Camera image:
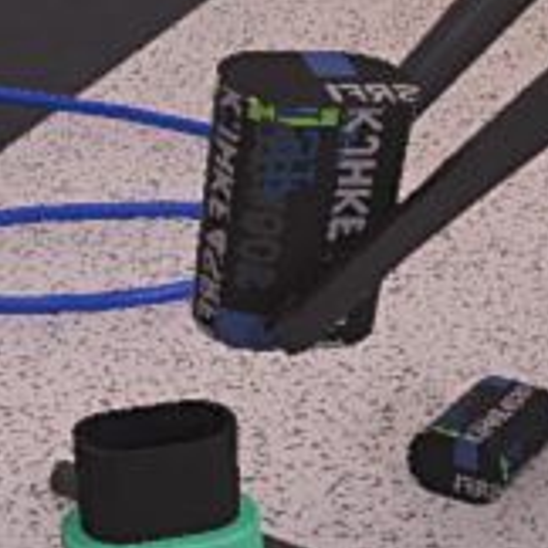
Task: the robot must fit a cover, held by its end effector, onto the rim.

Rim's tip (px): (154, 426)
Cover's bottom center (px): (282, 318)
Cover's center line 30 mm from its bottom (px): (316, 90)
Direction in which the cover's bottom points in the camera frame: [-0.14, 0.75, 0.65]
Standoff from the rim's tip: 4 mm
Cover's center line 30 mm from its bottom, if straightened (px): (279, 76)
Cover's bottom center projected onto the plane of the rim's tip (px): (283, 347)

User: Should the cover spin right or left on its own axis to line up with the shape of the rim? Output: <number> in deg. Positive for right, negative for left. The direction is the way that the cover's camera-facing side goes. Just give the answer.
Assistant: 0

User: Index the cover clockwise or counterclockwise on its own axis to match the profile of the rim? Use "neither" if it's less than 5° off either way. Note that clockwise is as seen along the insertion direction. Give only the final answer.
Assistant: neither

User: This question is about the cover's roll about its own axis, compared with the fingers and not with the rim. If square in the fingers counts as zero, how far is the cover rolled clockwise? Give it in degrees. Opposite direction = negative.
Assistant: 0

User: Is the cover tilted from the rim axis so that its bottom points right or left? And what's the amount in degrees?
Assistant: Left, 8°

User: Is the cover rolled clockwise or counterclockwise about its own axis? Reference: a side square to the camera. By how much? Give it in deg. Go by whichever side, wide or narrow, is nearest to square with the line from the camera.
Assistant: Counterclockwise, 21°

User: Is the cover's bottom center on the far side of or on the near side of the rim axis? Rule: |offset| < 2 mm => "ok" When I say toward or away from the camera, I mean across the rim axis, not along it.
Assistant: Far side

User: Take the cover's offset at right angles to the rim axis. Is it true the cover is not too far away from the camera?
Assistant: No

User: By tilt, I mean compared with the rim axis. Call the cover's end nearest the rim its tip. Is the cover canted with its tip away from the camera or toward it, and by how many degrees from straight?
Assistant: Tip away from the camera, 7°
